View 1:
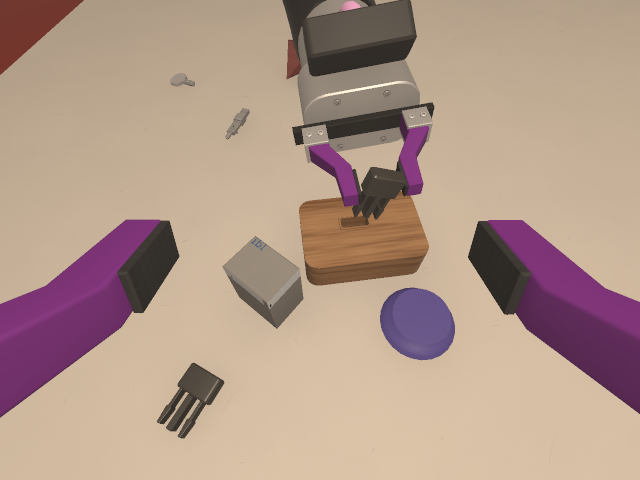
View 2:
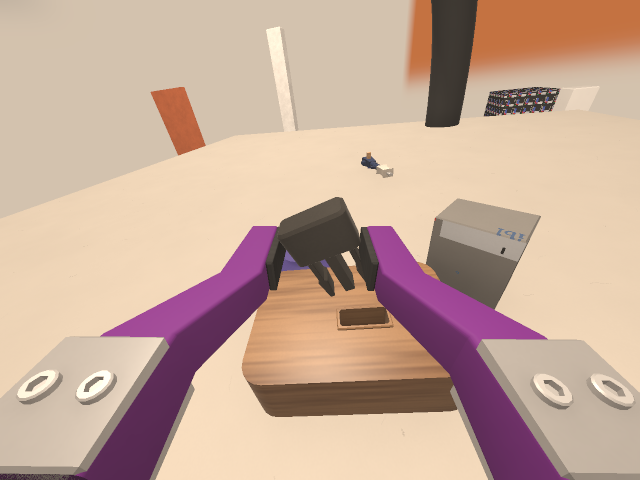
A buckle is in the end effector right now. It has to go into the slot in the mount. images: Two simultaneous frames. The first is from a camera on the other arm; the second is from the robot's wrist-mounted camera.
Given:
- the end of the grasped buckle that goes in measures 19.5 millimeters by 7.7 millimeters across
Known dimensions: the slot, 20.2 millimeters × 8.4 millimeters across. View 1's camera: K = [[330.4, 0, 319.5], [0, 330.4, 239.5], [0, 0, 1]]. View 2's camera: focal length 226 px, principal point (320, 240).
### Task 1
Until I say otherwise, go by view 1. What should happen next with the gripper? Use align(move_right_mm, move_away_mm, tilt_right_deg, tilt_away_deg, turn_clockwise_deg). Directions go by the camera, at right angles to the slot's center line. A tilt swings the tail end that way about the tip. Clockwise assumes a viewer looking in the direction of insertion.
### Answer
align(-6.1, 3.3, -17, -12, 0)
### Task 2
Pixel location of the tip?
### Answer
(364, 214)
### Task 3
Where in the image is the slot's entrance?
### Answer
(354, 221)
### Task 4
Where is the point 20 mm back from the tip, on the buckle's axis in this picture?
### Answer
(377, 193)
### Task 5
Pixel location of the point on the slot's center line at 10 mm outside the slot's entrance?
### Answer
(355, 213)
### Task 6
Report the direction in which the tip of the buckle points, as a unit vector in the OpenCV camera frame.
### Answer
[-0.31, 0.62, 0.72]
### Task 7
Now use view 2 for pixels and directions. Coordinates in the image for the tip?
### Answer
(349, 283)
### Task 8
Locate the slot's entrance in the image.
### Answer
(363, 316)
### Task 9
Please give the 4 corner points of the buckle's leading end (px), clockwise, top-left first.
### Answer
(329, 282), (368, 269), (372, 284), (330, 296)
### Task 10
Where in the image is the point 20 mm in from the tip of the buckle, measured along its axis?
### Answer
(329, 250)
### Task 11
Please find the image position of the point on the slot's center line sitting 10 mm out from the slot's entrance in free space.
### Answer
(363, 300)
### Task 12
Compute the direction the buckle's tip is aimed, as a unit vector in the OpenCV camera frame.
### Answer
[0.43, 0.69, 0.58]
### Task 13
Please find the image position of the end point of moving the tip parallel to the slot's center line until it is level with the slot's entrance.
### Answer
(350, 307)
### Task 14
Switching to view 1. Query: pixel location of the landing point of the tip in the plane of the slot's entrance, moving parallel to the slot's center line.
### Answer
(362, 226)
